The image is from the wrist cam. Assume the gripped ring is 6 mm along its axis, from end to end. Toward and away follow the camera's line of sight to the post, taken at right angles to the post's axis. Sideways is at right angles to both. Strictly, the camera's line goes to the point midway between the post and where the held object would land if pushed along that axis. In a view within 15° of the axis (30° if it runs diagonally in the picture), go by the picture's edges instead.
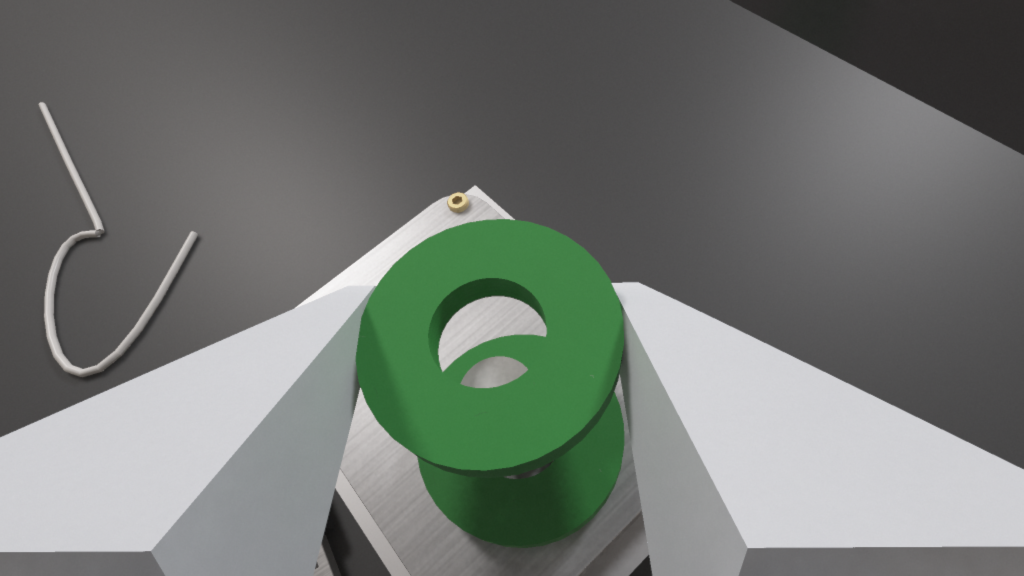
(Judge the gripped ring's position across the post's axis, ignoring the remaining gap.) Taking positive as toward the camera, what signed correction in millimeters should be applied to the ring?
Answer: +6.6 mm
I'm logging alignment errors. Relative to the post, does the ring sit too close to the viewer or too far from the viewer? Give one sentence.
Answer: It sits too far from the viewer.
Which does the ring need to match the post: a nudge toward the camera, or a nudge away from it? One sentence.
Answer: It needs a nudge toward the camera.
